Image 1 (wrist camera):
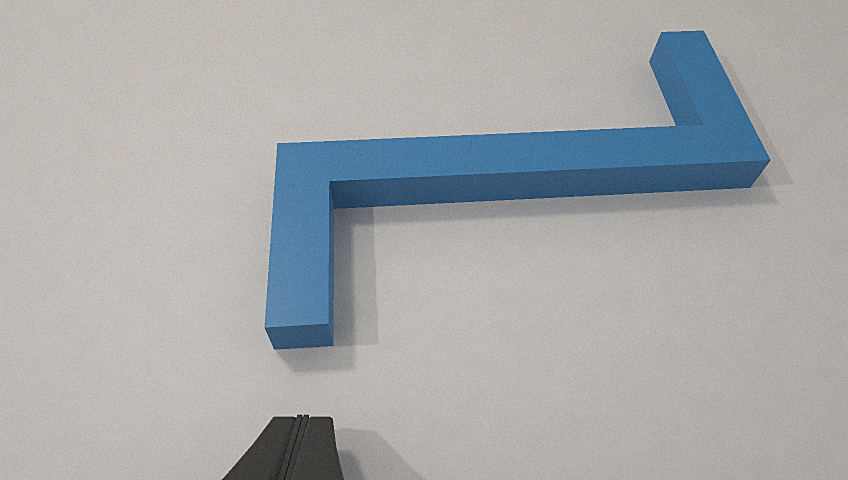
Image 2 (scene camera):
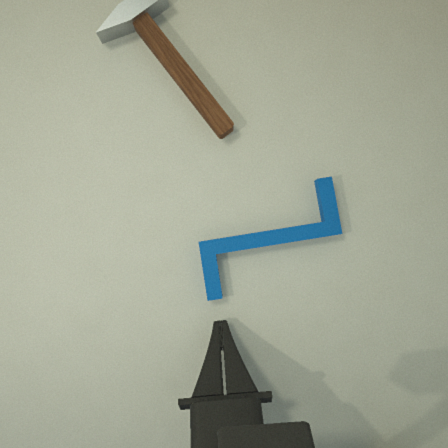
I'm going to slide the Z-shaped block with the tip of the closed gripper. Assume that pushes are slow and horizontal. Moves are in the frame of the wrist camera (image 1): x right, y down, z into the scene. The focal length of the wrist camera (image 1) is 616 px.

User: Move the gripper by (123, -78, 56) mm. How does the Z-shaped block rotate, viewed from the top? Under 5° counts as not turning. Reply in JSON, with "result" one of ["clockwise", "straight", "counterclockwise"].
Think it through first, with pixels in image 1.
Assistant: The push goes from (304, 429) to (701, 145).
In image 1, it goes mostly right.
The center of mass is at (521, 166).
The push's line passes below the center of mass.
Pushing right, below the center of mass, turns it counterclockwise.
Answer: {"result": "counterclockwise"}

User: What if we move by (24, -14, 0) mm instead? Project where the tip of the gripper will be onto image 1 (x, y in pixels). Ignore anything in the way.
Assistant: (403, 372)

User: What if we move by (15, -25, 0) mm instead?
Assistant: (366, 326)
